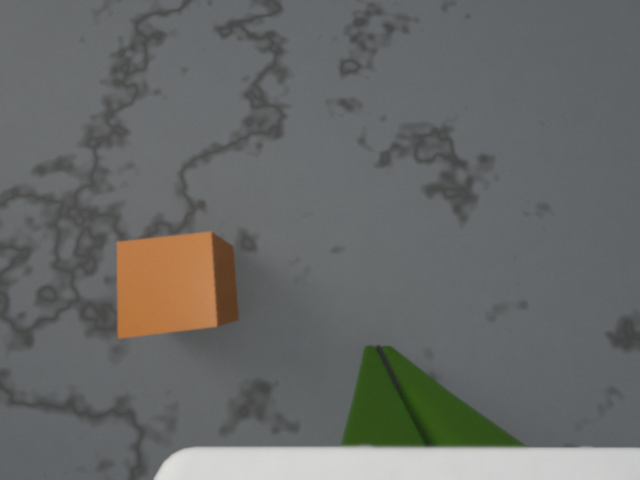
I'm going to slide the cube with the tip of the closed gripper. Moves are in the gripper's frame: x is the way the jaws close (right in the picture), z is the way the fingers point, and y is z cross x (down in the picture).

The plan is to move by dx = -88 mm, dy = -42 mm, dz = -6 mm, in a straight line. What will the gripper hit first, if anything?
The cube

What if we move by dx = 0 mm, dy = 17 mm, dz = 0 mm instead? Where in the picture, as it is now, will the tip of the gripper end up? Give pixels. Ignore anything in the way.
(376, 396)

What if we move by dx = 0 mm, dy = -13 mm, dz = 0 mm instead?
(379, 321)
